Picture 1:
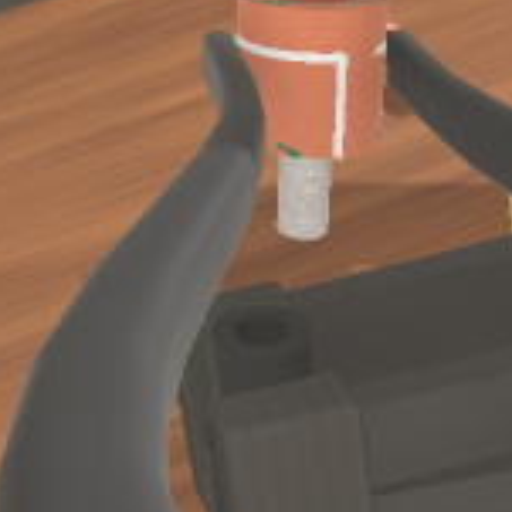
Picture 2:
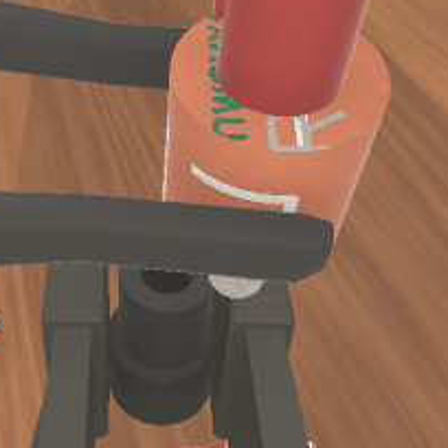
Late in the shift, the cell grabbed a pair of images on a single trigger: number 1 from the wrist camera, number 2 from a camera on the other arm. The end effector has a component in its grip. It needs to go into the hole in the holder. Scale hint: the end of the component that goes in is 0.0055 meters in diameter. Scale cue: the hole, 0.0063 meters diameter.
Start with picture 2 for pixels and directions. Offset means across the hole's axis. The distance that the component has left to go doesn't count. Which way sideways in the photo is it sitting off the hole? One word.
right

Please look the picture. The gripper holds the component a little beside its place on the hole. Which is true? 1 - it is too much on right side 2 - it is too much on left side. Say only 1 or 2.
1

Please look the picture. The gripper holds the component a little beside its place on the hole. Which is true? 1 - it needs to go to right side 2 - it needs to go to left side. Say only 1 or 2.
2

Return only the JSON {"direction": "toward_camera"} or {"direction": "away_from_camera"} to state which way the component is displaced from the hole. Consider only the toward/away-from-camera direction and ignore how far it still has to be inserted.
{"direction": "toward_camera"}

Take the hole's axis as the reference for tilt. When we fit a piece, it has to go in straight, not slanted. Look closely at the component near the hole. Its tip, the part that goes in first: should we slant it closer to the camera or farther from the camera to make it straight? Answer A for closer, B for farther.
A
